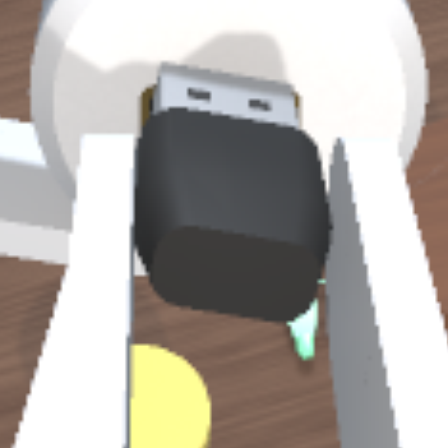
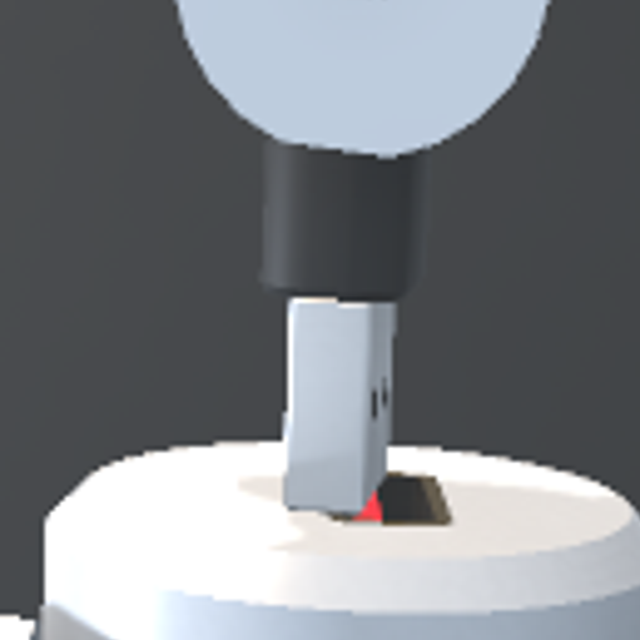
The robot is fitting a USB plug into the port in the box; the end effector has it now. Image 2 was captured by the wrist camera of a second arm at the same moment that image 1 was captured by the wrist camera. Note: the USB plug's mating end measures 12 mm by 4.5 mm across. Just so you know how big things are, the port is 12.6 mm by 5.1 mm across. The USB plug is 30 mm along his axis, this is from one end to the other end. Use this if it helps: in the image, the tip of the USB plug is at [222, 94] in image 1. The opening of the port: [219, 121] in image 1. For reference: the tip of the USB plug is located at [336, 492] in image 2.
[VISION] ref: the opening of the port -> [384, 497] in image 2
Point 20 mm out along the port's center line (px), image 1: [227, 237]
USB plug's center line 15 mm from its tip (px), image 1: [228, 175]
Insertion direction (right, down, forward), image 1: [0.01, -0.30, 0.95]
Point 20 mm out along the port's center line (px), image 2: [400, 152]
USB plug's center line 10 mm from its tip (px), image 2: [344, 321]
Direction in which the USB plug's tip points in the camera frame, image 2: [-0.04, 0.99, 0.12]
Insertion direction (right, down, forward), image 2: [-0.04, 0.99, 0.12]
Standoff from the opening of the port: 0.0002 m
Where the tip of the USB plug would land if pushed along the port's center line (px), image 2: [336, 494]
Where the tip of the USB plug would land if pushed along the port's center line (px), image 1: [222, 93]
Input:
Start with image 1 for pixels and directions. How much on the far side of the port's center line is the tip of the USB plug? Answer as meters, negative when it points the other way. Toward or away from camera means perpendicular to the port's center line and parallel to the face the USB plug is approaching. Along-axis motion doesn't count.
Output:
-0.0027
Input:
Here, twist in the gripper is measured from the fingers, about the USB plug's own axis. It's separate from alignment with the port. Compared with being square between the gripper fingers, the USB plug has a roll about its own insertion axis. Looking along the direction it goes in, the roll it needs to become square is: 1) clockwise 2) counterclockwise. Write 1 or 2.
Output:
2
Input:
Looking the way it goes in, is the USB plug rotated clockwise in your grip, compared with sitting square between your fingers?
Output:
Yes
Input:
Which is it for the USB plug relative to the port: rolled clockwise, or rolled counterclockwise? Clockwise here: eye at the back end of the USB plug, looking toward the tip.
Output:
Clockwise
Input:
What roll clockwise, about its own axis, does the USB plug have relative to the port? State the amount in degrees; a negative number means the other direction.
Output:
+9.8
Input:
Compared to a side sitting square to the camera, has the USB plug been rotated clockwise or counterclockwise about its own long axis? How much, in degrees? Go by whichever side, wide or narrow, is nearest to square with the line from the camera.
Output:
15.0 degrees clockwise
